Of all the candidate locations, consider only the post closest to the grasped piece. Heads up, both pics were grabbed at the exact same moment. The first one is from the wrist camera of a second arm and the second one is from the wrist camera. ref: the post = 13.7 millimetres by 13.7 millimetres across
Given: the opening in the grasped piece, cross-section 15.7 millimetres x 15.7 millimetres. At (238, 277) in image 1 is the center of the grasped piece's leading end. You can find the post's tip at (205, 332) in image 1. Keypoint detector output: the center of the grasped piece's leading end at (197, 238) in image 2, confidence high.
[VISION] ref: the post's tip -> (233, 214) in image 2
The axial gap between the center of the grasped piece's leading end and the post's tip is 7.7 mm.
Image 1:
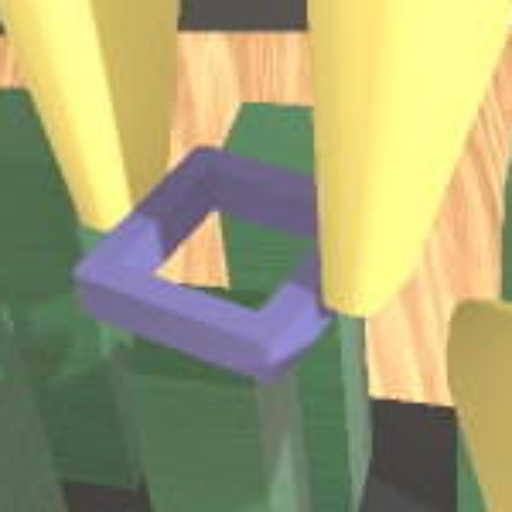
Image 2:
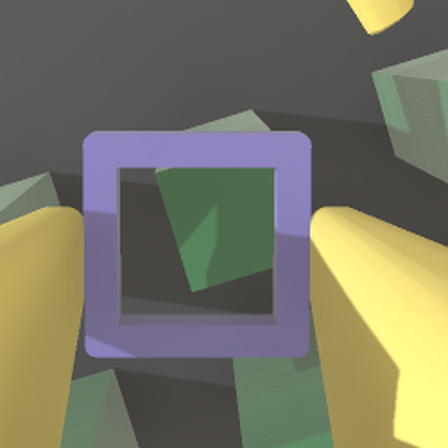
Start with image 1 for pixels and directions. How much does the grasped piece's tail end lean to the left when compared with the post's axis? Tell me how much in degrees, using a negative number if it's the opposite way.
0
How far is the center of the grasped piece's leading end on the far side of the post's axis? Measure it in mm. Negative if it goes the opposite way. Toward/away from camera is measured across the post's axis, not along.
-1
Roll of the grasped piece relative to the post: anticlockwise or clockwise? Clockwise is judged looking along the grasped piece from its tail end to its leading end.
clockwise
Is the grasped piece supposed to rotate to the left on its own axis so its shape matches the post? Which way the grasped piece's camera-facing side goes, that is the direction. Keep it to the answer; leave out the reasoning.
no
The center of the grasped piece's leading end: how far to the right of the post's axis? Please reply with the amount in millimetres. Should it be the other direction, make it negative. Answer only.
4
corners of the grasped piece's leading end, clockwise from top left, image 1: (205, 184), (394, 241), (277, 389), (79, 314)
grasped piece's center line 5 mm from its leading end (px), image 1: (232, 238)
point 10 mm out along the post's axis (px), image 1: (192, 258)
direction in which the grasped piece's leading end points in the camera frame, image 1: [0.12, 0.73, 0.67]
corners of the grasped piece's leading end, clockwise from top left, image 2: (87, 130), (306, 130), (304, 344), (89, 344)
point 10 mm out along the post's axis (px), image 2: (236, 227)
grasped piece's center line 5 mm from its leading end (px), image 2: (197, 246)
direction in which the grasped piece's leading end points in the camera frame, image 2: [0.00, -0.13, 0.99]
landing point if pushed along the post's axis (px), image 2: (197, 228)
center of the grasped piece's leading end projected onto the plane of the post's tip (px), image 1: (246, 335)
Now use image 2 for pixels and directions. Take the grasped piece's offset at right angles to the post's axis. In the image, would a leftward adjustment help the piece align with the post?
No
